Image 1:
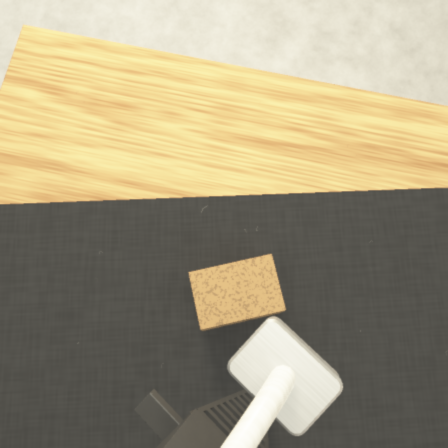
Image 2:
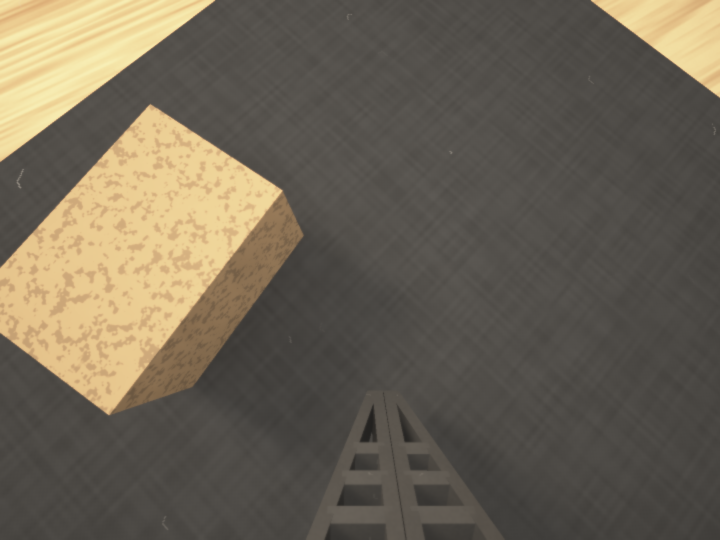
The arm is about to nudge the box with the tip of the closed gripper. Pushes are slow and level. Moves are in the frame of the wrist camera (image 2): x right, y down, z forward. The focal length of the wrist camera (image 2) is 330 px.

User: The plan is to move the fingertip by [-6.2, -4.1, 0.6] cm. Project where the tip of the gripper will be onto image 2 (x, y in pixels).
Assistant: [196, 274]

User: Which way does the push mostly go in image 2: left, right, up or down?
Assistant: left

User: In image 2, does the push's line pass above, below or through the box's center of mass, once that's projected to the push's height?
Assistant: Through it

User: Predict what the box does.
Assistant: It slides along with almost no turn.
